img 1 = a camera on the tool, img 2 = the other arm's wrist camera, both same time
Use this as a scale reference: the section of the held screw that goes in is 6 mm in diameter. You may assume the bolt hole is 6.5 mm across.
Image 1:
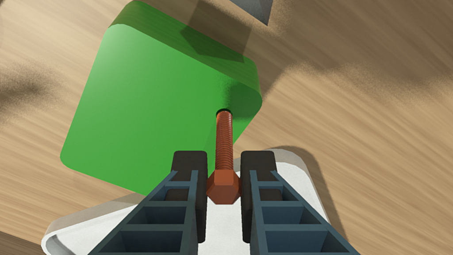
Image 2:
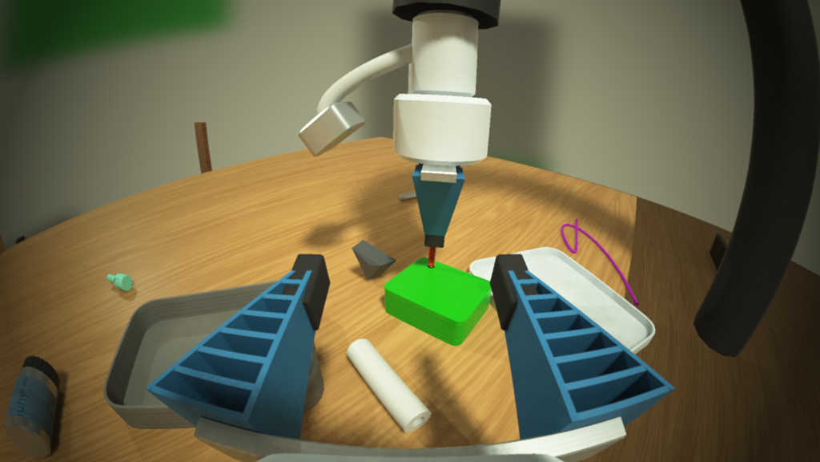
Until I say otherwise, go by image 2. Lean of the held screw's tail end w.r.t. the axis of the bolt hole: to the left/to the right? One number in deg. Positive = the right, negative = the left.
0.0
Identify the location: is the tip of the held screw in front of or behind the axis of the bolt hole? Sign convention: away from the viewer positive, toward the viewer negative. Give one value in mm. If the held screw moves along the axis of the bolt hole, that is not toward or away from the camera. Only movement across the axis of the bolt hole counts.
0.1
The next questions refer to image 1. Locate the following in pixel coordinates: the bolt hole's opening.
[224, 115]
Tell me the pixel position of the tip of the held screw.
[224, 117]
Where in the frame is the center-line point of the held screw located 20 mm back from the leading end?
[224, 151]
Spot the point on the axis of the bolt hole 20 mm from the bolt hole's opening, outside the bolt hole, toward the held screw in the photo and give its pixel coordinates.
[224, 149]
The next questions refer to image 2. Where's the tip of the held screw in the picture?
[431, 265]
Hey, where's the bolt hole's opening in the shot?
[431, 266]
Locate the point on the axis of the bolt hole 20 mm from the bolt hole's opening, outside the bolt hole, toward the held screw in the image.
[432, 246]
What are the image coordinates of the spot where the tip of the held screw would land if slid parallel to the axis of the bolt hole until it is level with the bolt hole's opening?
[431, 266]
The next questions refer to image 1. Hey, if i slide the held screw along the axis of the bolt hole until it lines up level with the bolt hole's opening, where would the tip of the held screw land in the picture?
[224, 115]
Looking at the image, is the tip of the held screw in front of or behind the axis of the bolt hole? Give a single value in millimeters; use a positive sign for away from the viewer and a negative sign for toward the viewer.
0.0
